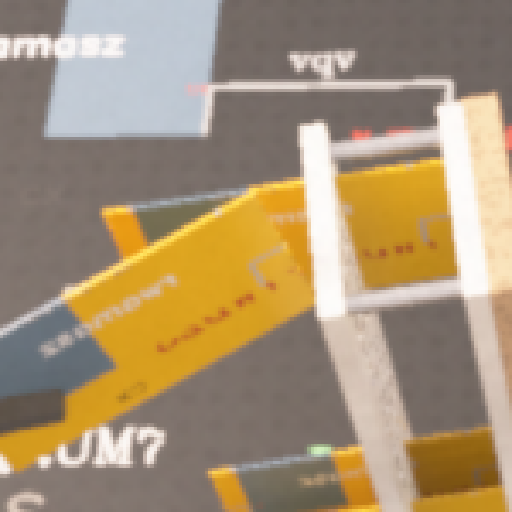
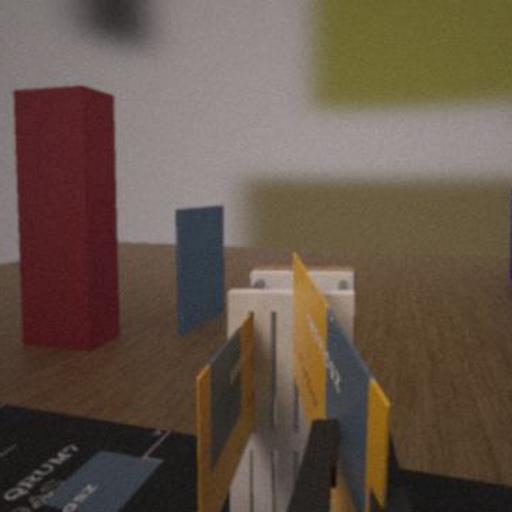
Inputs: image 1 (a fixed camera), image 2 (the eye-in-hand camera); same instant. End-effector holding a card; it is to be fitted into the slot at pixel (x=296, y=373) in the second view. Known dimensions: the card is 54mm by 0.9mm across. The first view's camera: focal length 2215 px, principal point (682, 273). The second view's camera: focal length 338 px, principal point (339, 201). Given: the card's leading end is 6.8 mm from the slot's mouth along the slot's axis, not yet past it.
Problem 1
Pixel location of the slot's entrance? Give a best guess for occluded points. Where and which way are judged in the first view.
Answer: (334, 303)

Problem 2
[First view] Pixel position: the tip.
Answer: (287, 248)

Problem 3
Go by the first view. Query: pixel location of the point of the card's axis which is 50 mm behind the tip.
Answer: (104, 351)

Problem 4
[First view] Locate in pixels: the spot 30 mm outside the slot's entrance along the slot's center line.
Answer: (216, 322)

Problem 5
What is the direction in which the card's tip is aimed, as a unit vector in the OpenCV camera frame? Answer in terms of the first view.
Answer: [0.86, -0.50, 0.14]

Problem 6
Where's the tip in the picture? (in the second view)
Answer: (294, 314)

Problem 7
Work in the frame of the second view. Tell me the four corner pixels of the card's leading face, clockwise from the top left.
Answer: (293, 255), (295, 255), (295, 369), (293, 369)

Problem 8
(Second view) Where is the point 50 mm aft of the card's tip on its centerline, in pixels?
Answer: (327, 398)

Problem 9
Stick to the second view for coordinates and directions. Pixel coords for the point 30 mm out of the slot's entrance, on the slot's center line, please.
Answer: (282, 419)

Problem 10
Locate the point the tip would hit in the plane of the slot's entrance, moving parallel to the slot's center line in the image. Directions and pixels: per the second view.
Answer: (296, 308)

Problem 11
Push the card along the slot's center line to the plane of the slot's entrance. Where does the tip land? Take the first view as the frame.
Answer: (315, 244)

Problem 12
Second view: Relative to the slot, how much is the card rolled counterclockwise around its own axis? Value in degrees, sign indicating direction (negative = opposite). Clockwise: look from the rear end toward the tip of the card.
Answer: 0

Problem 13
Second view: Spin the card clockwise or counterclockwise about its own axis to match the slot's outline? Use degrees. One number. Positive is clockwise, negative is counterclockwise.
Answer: 0

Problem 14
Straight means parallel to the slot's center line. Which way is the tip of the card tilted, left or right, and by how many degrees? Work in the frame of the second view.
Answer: Left, 21 degrees

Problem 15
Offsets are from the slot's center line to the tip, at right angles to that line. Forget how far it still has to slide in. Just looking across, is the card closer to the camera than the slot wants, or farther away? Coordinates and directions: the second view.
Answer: closer

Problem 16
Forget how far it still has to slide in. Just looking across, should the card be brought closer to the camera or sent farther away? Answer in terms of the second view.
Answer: farther away

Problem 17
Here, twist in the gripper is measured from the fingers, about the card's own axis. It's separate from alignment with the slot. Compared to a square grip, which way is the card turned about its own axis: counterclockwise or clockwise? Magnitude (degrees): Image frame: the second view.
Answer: clockwise, 1 degree
